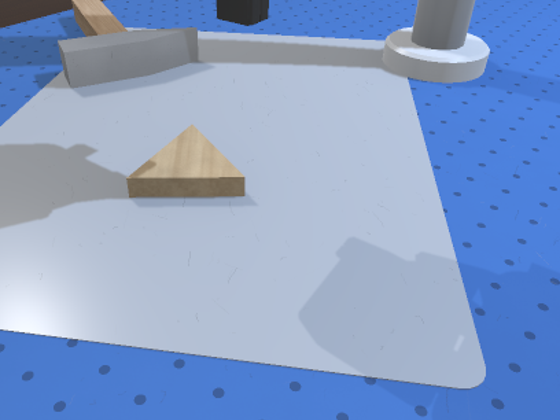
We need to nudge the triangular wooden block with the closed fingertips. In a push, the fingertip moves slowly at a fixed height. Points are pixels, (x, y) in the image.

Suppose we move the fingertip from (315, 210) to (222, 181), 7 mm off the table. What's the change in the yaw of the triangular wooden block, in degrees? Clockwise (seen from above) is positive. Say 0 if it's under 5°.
0

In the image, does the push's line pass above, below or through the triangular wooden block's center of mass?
Through it

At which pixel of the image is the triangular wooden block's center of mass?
(188, 167)

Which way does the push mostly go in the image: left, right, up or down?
left
